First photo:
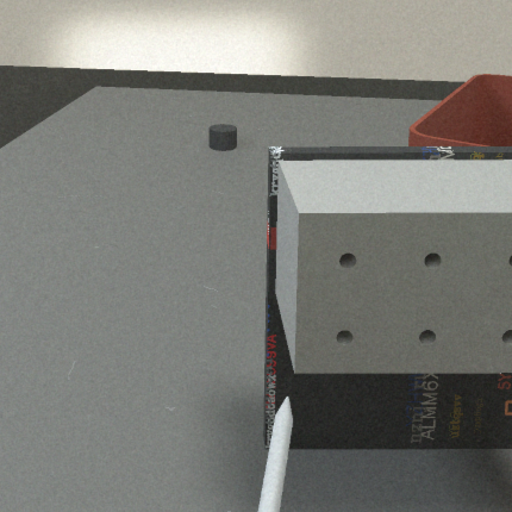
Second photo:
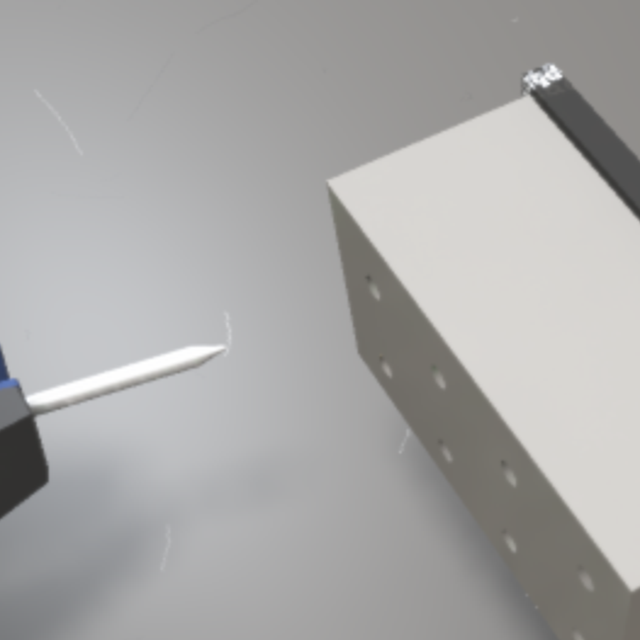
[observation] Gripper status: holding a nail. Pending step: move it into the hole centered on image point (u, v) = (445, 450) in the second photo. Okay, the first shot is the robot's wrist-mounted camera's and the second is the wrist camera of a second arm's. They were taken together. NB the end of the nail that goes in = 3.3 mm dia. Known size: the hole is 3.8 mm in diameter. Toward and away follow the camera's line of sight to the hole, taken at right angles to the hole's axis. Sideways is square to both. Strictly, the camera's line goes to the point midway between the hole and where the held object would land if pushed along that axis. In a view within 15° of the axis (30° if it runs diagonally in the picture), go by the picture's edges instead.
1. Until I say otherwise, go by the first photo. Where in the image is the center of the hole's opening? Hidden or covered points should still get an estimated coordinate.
(427, 337)
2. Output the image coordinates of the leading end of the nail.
(287, 397)
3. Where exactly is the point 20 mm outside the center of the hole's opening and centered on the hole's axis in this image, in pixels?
(465, 400)
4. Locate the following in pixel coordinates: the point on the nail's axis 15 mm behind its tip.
(276, 466)
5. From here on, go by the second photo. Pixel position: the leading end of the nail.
(225, 347)
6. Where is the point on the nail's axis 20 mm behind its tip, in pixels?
(103, 384)
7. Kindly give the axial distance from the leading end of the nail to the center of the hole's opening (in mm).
20.0
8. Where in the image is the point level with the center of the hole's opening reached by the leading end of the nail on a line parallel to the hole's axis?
(337, 296)
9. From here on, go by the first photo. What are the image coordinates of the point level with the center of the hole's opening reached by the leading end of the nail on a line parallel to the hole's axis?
(274, 334)
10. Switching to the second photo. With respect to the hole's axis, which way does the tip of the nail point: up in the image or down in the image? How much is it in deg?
8° down
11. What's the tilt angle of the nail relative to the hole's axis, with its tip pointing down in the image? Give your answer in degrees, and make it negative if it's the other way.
8
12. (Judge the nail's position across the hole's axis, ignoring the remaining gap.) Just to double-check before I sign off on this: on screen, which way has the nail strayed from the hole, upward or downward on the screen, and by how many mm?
Upward, 28.9 mm
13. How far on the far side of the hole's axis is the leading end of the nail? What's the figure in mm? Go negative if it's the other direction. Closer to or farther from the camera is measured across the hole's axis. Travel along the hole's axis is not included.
19.4
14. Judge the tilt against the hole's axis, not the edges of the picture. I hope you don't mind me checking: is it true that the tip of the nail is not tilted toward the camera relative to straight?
No
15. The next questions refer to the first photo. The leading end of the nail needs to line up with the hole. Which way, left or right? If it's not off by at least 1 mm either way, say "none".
Right
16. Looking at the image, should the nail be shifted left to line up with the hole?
No
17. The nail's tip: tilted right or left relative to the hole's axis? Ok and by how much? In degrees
17° right
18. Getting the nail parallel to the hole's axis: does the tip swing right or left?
Left
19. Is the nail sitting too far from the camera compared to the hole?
No
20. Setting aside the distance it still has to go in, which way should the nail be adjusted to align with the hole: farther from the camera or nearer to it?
Farther
